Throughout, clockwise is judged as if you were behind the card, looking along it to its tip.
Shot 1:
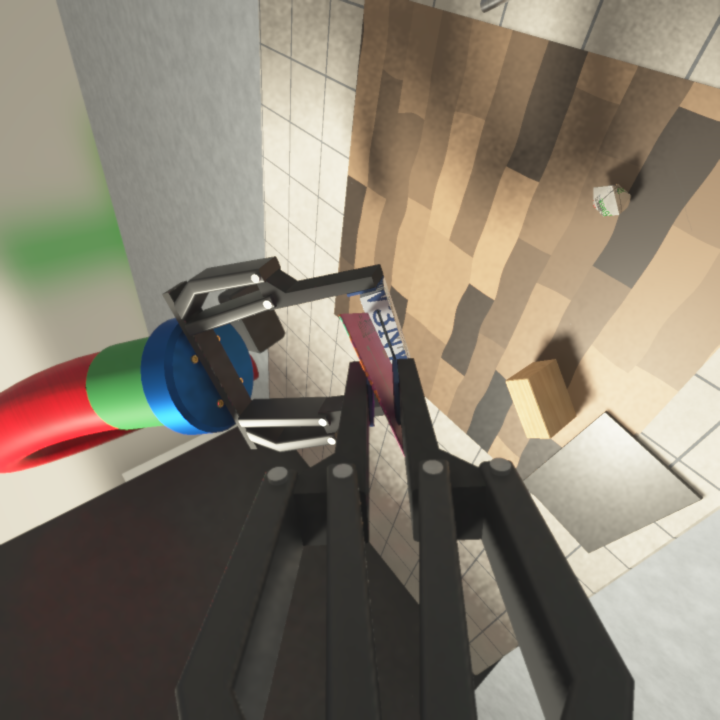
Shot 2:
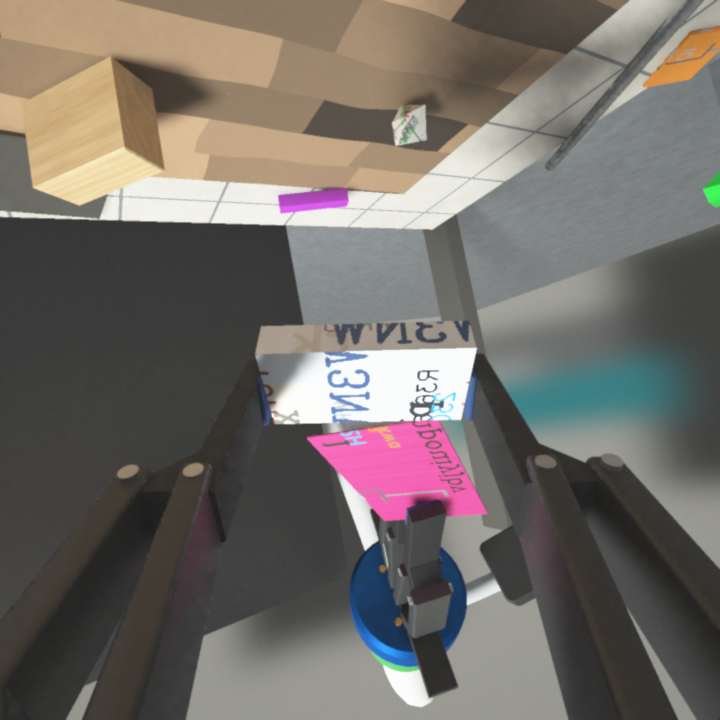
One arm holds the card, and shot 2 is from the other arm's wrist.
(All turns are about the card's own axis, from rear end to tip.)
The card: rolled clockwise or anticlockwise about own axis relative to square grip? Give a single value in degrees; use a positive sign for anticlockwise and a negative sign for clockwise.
21.6

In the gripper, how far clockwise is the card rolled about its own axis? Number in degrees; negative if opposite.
-21.6
